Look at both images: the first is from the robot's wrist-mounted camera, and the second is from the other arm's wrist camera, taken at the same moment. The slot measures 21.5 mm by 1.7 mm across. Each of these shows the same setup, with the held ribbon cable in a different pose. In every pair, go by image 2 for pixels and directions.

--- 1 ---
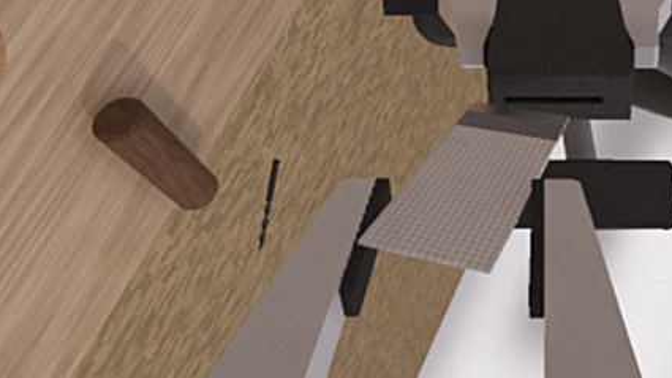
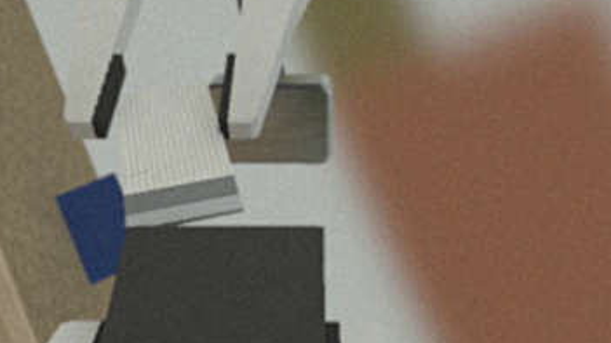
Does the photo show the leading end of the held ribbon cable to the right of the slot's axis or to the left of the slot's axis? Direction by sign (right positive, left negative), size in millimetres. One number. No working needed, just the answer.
-6.5
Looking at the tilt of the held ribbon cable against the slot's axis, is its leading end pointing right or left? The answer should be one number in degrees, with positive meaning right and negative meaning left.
14
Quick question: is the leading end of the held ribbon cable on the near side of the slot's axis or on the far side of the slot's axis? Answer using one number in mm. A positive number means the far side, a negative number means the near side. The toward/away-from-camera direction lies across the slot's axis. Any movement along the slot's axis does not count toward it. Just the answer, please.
2.9
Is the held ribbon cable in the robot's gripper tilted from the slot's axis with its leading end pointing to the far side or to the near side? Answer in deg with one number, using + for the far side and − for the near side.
-11
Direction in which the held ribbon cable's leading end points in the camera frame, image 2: [0.25, 0.57, -0.79]
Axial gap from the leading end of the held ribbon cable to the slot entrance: 6.3 mm

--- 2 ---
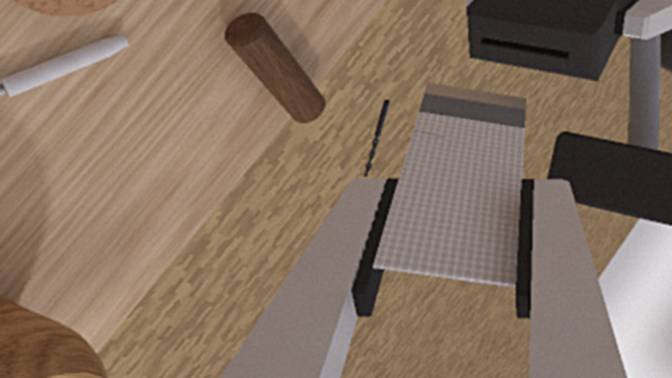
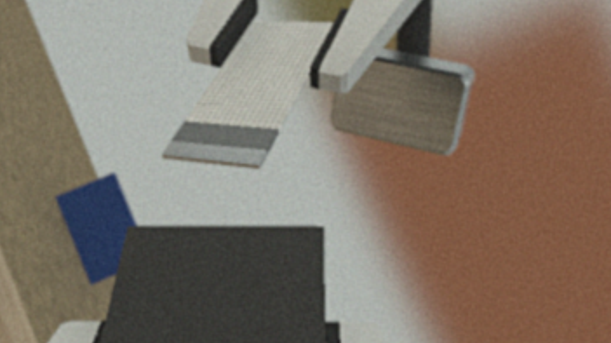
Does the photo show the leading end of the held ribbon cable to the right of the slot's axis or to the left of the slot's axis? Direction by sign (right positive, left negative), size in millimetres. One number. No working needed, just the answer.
-4.0
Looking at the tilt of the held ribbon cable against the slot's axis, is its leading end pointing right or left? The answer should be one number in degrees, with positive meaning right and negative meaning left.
-18
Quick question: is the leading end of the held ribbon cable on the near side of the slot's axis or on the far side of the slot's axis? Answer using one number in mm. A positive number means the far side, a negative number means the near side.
-0.9
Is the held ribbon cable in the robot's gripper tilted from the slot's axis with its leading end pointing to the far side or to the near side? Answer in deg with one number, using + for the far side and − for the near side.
4
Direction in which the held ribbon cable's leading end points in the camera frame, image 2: [-0.33, 0.67, -0.66]
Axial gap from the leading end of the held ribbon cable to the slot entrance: 18.0 mm

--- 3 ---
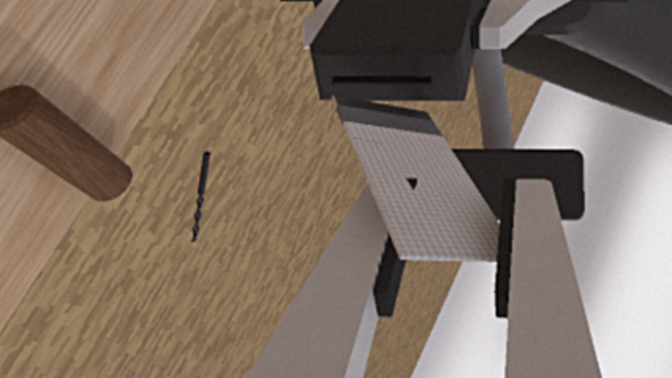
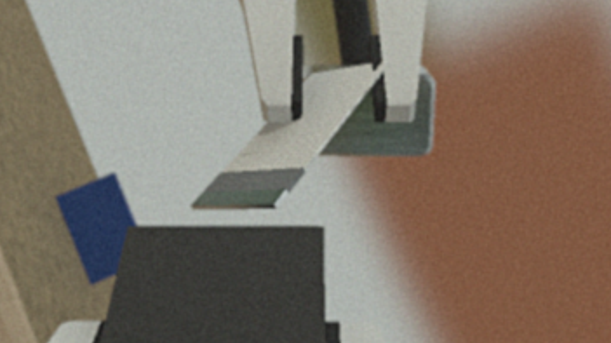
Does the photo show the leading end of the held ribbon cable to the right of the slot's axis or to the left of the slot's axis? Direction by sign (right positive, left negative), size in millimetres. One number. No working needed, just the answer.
1.0
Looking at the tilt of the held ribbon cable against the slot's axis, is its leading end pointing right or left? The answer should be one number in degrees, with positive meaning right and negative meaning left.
-28
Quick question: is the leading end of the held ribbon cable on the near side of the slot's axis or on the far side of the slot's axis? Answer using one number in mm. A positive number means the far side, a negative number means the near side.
-2.1
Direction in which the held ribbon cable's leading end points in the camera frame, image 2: [-0.49, 0.59, -0.65]
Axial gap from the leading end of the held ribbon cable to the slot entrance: 6.5 mm

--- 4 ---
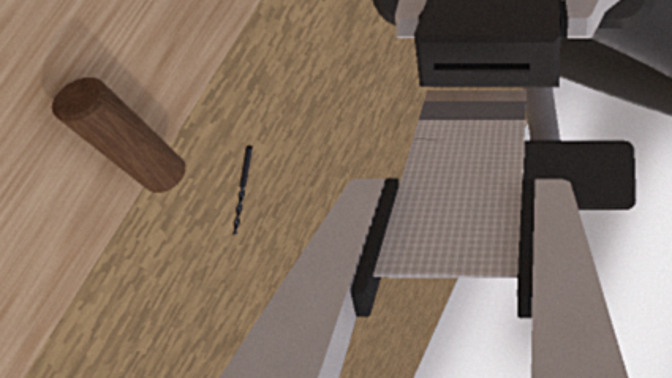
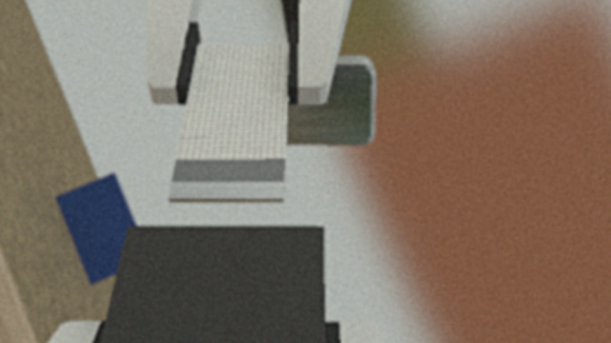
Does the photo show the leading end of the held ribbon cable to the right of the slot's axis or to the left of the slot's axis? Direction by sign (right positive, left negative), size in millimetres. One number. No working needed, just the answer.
0.0
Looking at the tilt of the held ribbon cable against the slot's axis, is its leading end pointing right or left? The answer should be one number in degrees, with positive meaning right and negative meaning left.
0
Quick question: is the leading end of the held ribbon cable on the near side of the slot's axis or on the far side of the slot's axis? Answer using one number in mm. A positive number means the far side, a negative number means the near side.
0.0
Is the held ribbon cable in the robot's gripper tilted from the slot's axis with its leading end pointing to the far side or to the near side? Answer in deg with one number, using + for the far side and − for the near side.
0
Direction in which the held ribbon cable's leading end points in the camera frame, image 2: [-0.01, 0.70, -0.71]
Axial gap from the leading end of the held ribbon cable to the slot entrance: 9.8 mm
